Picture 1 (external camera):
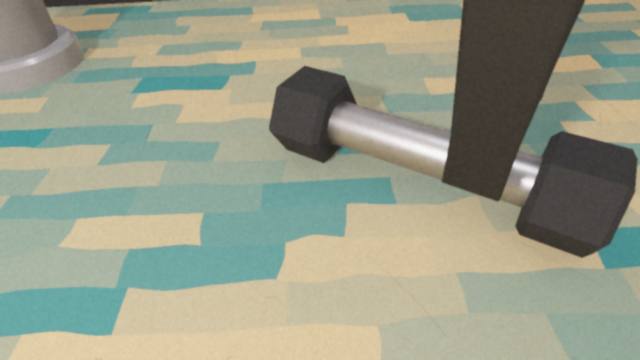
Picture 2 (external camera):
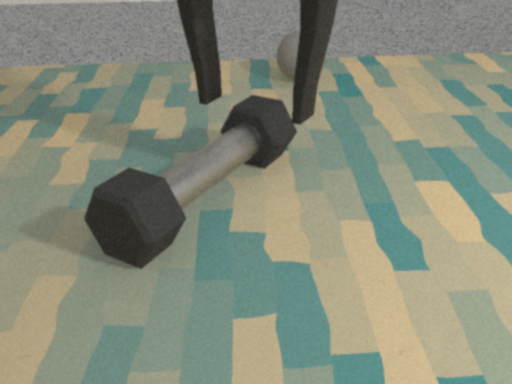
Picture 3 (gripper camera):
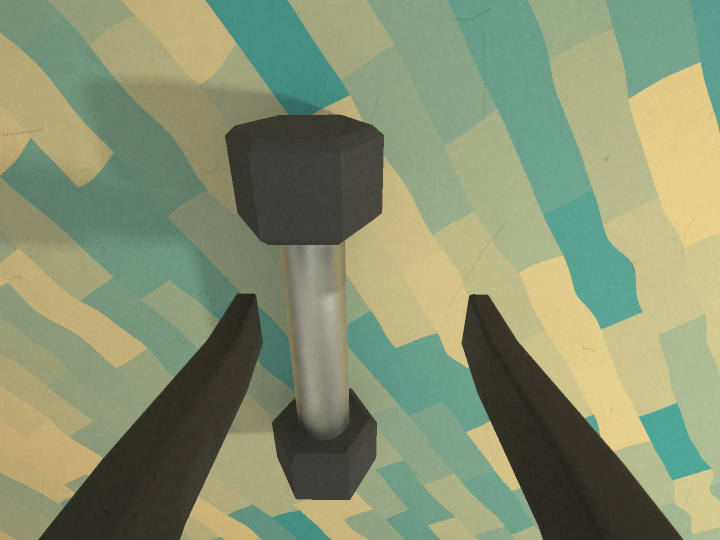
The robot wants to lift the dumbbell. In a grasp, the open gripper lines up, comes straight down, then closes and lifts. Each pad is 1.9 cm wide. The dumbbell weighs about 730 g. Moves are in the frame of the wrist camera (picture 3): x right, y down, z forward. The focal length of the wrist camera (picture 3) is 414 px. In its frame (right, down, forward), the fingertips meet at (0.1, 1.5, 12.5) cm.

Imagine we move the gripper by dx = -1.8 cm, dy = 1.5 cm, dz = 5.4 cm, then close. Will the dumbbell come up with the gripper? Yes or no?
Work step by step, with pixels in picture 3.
Open fingertips: (248, 339) and (391, 340)
Their height above the table: 1.5 cm
Way in: clear.
The fingers overlap it by 1.9 cm from their tips.
Width at the pads: 2.3 cm
Once gripped, the pads press on it head-on.
Weight: about 730 g
Center of mass: (318, 334), 0.8 cm horizontally from the middle of where it's gripped
The pads can hold that.
Answer: Yes
